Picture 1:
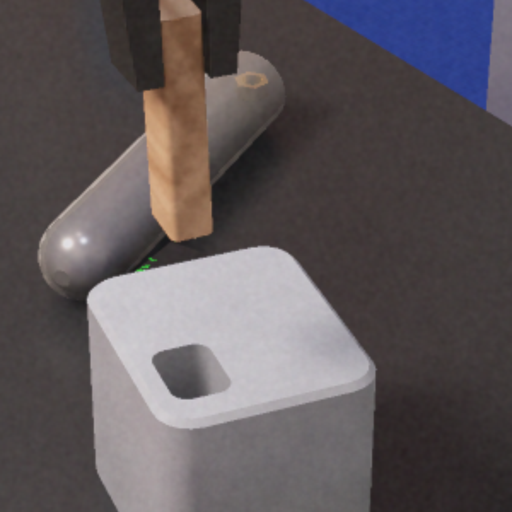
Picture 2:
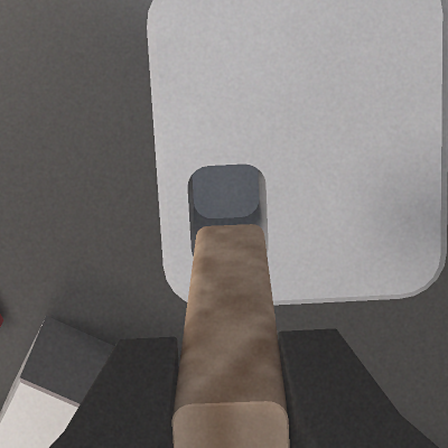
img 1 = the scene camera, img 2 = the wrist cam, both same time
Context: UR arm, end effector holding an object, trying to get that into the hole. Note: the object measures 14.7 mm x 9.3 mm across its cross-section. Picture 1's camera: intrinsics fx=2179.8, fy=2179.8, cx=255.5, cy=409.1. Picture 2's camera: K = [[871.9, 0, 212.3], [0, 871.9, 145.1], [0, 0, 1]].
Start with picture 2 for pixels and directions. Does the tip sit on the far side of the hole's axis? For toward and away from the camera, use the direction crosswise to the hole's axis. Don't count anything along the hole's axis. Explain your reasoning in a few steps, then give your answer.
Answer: Picture 2: tip at (232, 276), hole at (228, 217)
Picture 1: tip at (182, 222), hole at (191, 371)
Let g be the gap along the axis, d the offset away from picture 2's camera, and s the offset to the right in picture 2
s ≈ -0.1 mm
In picture 2 it looks 8.1 mm out along the axis: 0.31 g + 0.95 d = 8.1
In picture 1 it looks 31.5 mm out along the axis: 0.81 g - 0.55 d + 0.21 s = 31.5
Solving: g = 36.6 mm, d = -3.4 mm
Answer: No
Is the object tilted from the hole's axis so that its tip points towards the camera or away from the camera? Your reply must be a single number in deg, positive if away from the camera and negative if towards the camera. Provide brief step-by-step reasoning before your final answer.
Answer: If it were straight, the object would be seen about 22° from end-on
It's seen about 20° from end-on
Its back end leans 22 - 20 = 2° towards the camera, so its tip points away from the camera
Answer: 2
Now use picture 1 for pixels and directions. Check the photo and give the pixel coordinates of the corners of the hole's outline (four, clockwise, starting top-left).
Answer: (146, 354), (205, 340), (236, 388), (176, 402)
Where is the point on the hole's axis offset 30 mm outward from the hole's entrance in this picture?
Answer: (188, 256)
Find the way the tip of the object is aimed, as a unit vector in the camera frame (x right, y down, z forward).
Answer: [0.03, 0.81, 0.58]
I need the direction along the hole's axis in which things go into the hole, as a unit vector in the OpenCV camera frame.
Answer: [0.00, 0.80, 0.60]
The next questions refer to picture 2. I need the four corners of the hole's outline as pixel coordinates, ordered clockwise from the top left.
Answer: (186, 166), (265, 162), (269, 265), (192, 269)
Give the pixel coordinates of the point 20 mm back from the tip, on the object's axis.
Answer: (232, 335)
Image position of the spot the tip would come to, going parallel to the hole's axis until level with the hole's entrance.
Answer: (226, 199)
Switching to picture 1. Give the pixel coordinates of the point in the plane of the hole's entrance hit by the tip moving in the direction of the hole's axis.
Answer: (184, 363)
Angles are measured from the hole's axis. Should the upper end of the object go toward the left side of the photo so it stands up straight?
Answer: No
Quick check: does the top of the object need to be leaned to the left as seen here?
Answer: No.
